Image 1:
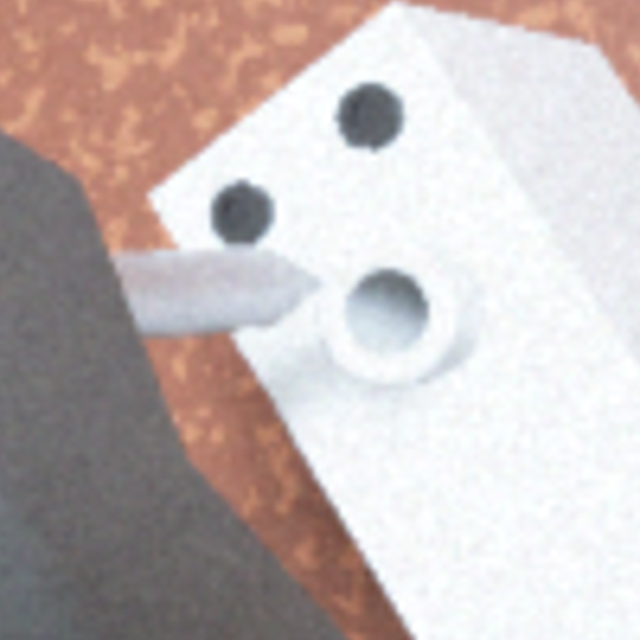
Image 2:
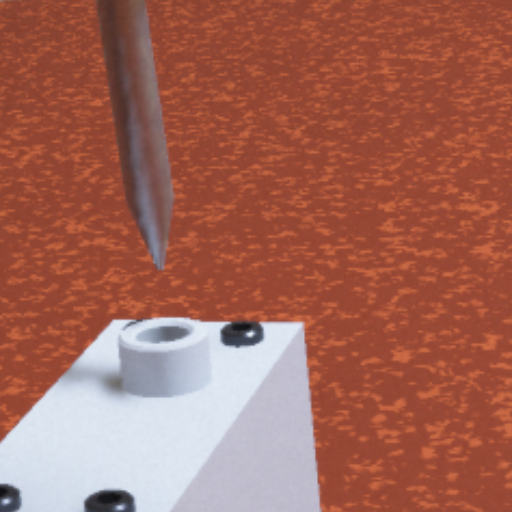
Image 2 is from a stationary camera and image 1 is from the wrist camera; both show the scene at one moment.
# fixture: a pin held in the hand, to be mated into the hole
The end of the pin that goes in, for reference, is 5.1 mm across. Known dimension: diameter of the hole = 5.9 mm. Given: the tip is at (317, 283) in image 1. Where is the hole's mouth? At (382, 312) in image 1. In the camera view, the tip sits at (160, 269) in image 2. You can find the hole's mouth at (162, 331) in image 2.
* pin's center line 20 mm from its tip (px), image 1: (159, 295)
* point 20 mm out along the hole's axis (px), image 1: (246, 318)
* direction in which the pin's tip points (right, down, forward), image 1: [0.65, -0.09, 0.76]
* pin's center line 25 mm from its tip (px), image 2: (126, 42)
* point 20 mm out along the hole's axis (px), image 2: (143, 150)
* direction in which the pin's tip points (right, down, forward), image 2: [0.15, 0.97, 0.19]
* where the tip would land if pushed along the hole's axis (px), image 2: (166, 322)
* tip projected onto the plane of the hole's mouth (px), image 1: (356, 282)
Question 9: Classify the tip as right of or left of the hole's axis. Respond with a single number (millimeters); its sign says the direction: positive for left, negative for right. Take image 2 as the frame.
-0.5
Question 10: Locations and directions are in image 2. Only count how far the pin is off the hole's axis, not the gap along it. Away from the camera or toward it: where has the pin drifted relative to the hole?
Away from it
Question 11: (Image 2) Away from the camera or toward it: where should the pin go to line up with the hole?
Toward it
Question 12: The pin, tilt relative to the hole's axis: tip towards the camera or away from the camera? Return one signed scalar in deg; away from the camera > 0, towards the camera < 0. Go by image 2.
-1
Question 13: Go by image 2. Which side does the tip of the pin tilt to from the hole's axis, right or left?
right
